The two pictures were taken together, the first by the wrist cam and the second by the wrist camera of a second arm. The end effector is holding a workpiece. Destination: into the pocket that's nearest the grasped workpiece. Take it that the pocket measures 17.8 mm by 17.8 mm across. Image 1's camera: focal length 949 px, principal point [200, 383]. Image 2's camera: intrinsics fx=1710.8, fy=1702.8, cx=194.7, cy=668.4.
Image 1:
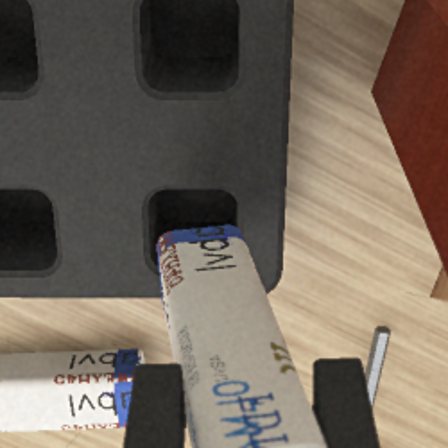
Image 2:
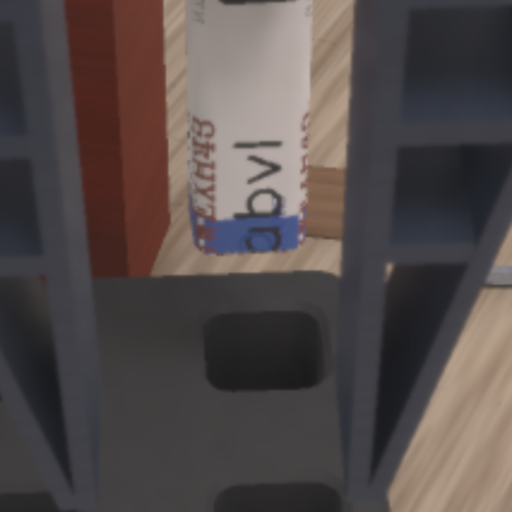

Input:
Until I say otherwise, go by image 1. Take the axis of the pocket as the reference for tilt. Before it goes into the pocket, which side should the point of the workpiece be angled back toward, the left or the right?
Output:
It should be angled back toward the right.

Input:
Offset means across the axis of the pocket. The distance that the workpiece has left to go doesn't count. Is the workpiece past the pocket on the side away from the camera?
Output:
No

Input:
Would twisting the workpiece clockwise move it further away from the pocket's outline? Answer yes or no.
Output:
No

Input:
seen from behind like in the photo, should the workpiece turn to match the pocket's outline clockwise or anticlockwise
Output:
clockwise

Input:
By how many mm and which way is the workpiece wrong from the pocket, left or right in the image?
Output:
2 mm right

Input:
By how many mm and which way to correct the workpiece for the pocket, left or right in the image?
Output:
2 mm left

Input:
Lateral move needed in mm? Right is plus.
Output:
-2 mm
